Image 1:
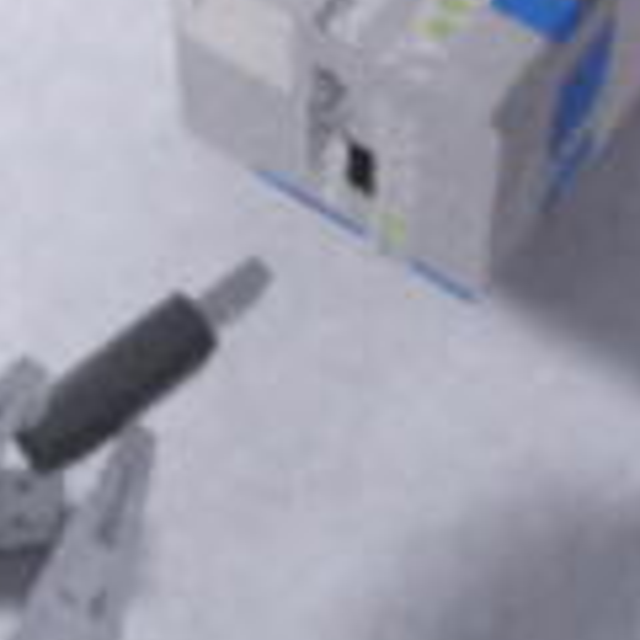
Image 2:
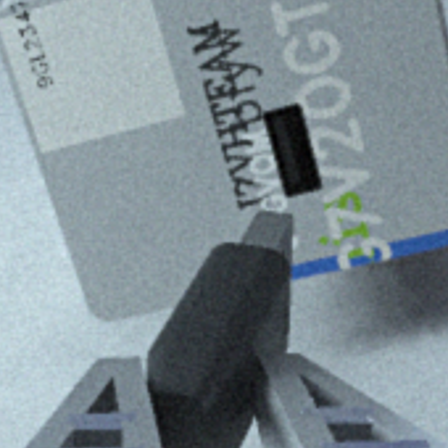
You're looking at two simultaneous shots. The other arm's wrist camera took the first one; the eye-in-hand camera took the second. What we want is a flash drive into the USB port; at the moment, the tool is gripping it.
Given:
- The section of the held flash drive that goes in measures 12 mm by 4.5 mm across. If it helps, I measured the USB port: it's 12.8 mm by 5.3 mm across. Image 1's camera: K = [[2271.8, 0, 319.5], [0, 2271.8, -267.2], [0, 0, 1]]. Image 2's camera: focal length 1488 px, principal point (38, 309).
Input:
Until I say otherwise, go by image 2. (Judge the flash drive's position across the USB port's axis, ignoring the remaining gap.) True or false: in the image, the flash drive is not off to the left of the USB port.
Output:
False
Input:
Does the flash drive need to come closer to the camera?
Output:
Yes.
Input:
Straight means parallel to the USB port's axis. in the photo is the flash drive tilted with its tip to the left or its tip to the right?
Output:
right
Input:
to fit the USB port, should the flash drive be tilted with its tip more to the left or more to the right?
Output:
left
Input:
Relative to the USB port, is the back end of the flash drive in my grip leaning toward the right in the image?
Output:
No
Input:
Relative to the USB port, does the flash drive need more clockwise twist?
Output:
No.
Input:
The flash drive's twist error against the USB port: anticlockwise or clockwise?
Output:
The twist error is clockwise.
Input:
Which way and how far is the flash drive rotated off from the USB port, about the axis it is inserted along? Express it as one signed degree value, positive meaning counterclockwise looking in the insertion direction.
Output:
-17°
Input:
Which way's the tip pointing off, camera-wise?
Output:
Toward the camera.
